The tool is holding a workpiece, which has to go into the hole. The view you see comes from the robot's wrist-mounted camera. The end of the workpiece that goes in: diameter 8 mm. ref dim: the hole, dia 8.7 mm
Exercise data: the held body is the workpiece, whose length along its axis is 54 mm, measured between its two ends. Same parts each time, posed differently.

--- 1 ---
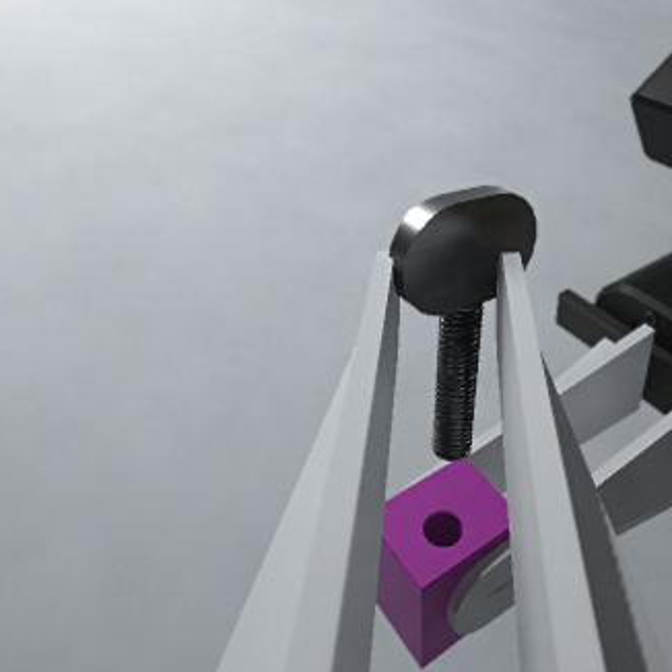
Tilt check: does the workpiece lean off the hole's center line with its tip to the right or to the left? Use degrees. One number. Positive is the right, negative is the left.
-2
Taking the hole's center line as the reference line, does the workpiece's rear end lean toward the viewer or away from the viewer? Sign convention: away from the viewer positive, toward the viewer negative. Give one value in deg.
+7
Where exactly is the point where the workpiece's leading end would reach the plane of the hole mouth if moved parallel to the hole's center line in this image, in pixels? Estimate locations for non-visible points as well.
(449, 537)
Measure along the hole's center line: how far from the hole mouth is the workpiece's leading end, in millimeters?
27.5 mm

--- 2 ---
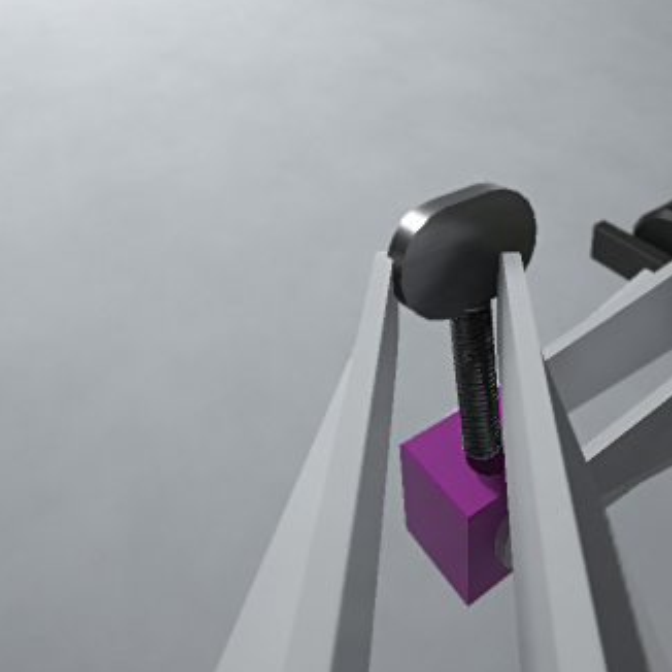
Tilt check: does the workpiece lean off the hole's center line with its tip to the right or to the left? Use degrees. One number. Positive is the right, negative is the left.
+5
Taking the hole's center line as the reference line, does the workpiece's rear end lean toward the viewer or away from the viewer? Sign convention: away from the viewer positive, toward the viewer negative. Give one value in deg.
+7
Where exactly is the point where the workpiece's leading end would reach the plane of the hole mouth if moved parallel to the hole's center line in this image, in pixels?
(481, 461)
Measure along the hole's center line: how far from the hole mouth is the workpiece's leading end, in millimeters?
4.7 mm

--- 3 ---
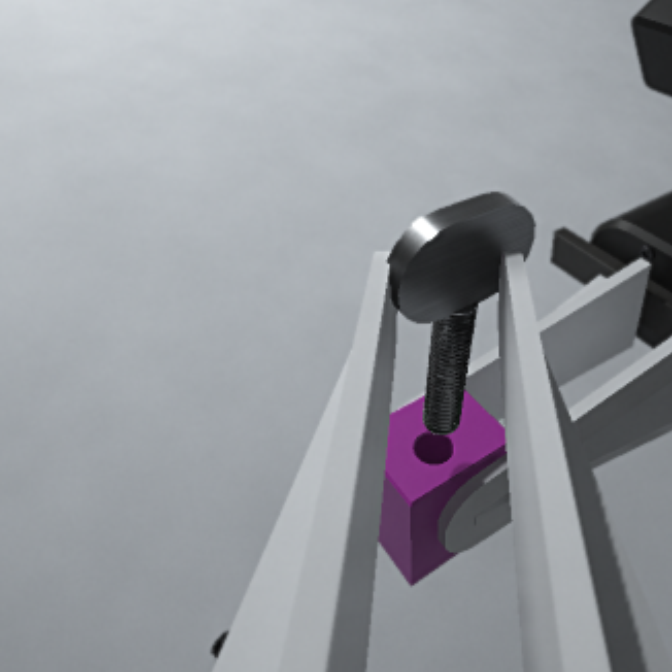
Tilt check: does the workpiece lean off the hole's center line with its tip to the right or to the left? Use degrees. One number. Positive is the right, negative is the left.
-4
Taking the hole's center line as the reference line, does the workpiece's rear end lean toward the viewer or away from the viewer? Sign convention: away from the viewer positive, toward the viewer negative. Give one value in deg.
-3
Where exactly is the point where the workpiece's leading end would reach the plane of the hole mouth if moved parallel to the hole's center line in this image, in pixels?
(440, 454)
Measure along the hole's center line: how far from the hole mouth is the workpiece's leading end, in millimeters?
10.6 mm

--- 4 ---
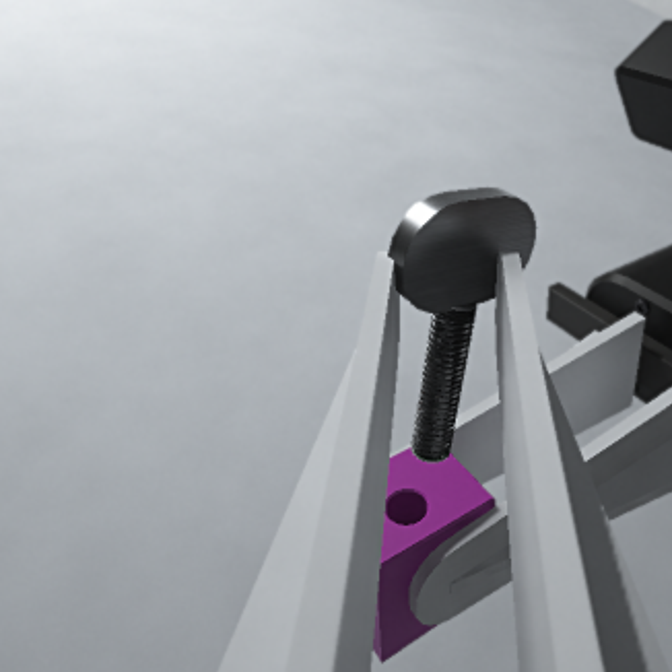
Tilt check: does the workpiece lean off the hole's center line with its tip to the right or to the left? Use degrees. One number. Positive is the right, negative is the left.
-8
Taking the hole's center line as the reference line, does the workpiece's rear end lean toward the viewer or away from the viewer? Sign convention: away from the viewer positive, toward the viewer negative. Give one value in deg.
+4
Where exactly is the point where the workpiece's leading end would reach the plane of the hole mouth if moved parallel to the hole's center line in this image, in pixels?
(430, 506)
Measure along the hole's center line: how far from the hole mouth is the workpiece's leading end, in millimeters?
15.5 mm

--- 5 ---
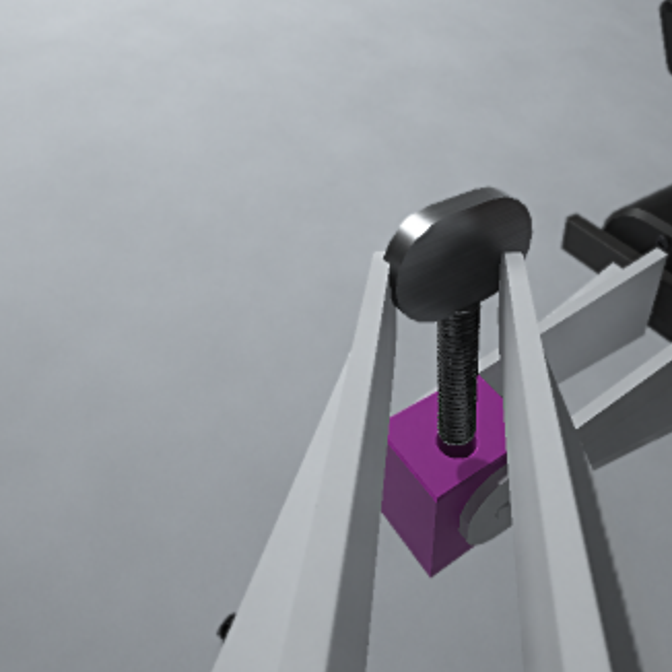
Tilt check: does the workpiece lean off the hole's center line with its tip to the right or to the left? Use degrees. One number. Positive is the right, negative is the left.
+3
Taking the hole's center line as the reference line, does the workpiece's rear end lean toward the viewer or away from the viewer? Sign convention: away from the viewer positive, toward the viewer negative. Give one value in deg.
+3
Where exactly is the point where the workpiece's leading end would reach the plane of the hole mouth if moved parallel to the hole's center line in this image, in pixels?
(454, 455)
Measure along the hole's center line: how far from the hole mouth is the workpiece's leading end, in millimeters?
8.0 mm

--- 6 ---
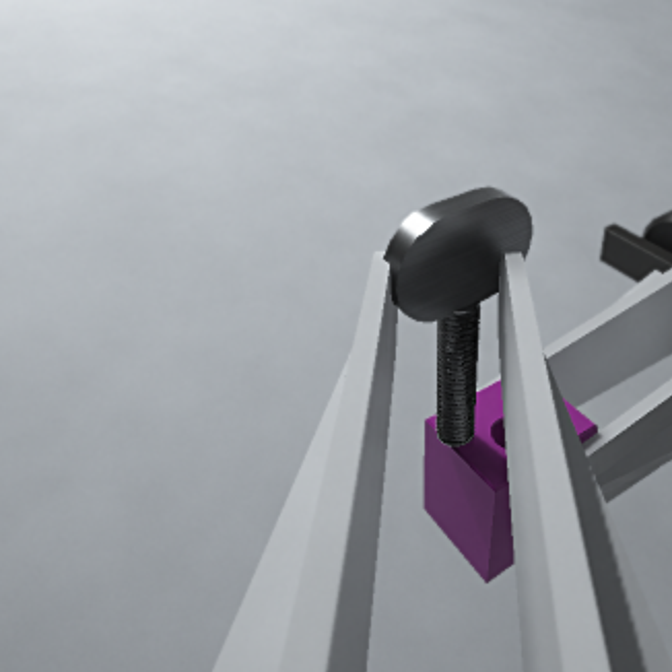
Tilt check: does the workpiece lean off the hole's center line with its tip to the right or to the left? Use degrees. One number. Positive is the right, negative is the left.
+1
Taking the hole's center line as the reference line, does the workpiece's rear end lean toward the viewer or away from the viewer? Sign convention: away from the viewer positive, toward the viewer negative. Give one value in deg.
-1
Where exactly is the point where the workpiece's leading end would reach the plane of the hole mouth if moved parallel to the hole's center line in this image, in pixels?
(455, 438)
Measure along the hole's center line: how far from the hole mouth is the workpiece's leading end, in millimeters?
1.7 mm

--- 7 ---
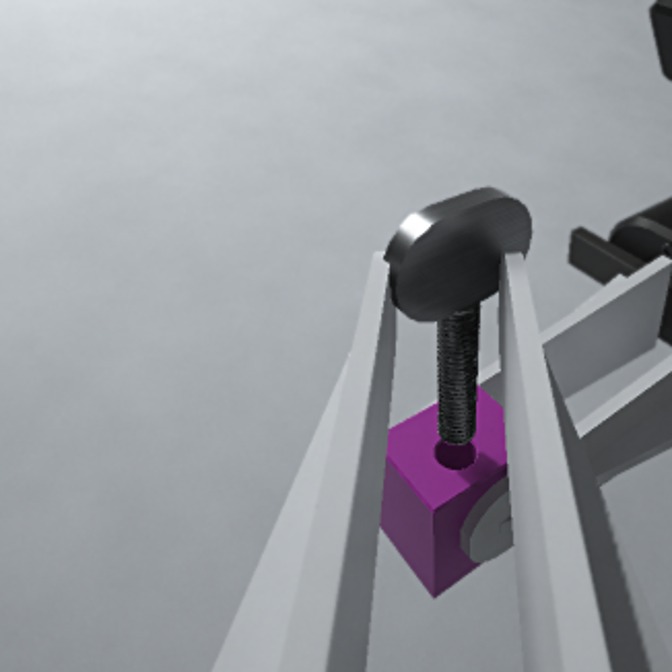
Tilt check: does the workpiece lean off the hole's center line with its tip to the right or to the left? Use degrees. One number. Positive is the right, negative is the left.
0
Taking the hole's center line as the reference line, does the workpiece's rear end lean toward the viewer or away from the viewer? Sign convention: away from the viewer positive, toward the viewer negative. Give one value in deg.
0
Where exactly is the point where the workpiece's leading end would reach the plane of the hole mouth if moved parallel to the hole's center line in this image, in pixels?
(456, 451)
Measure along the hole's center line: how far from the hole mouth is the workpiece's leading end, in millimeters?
6.2 mm

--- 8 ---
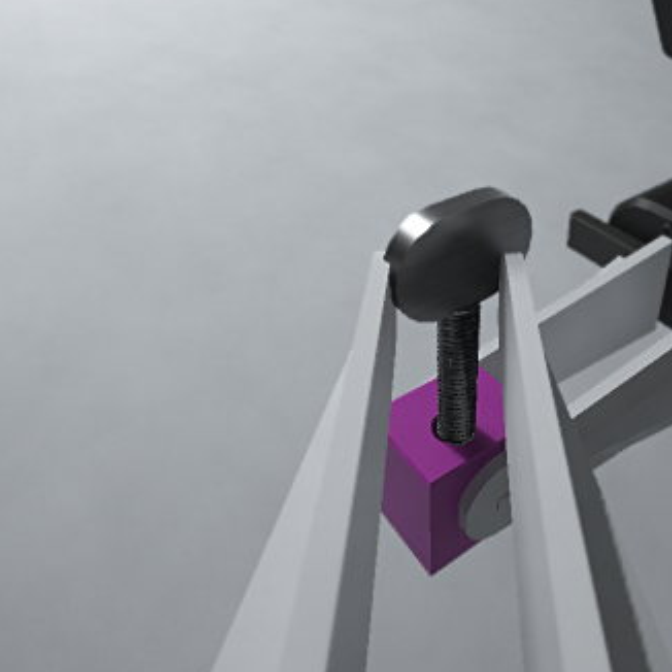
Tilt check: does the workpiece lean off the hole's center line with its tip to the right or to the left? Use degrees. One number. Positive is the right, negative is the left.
0
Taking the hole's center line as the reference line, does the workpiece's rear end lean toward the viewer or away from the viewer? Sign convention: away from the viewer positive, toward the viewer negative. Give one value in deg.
0
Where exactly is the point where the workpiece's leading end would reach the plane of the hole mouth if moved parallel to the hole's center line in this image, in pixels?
(456, 431)
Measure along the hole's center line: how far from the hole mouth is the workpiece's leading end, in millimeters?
0.1 mm
